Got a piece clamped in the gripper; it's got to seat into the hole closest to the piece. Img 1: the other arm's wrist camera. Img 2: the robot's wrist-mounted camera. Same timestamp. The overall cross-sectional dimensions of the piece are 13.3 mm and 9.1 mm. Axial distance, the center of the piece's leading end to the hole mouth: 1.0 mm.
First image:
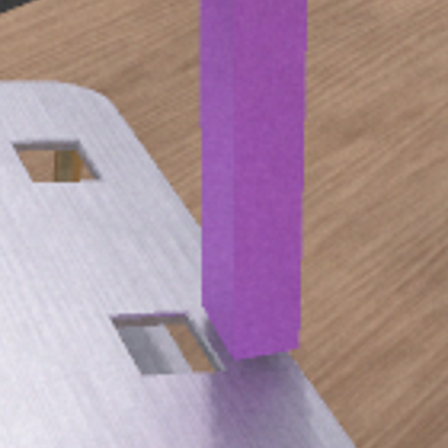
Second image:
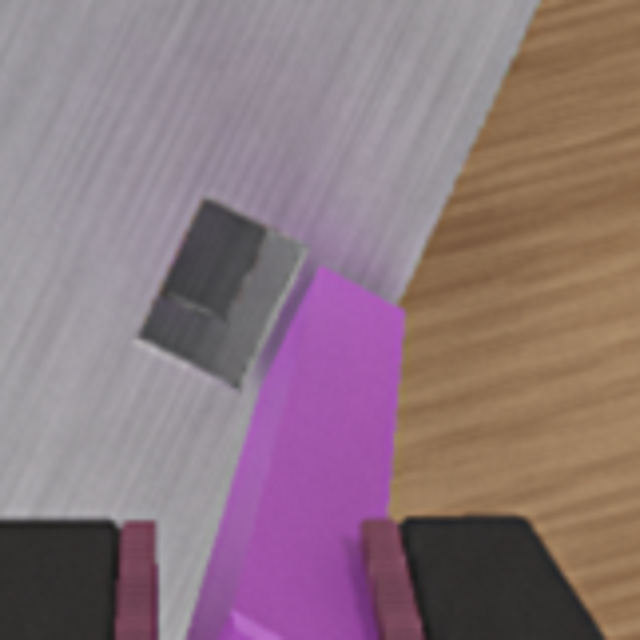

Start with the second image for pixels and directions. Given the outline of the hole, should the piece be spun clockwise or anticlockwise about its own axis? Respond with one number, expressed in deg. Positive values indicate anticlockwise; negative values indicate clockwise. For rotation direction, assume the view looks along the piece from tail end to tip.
+1

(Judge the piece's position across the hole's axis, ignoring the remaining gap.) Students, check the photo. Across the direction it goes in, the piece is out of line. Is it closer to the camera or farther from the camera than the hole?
Farther

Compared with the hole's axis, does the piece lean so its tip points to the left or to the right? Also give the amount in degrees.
8° right

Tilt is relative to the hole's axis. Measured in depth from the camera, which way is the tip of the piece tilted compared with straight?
Away from the camera

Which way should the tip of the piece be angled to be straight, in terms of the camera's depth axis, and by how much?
Toward the camera, 4°
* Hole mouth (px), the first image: (166, 342)
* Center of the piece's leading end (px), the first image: (249, 330)
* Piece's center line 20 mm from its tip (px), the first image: (250, 202)
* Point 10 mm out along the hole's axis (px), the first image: (175, 276)
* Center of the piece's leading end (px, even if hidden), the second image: (332, 348)
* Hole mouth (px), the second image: (221, 294)
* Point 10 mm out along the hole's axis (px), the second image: (226, 324)
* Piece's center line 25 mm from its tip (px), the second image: (316, 427)
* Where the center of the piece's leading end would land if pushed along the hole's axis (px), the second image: (331, 345)
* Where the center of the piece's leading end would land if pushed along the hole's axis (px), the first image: (248, 337)

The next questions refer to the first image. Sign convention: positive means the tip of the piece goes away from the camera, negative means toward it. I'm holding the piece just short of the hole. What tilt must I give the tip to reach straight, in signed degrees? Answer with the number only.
-6

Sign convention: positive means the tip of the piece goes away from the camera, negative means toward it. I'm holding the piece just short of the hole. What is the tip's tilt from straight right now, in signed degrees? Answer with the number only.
6

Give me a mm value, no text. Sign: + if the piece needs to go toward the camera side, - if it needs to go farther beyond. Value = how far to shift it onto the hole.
5
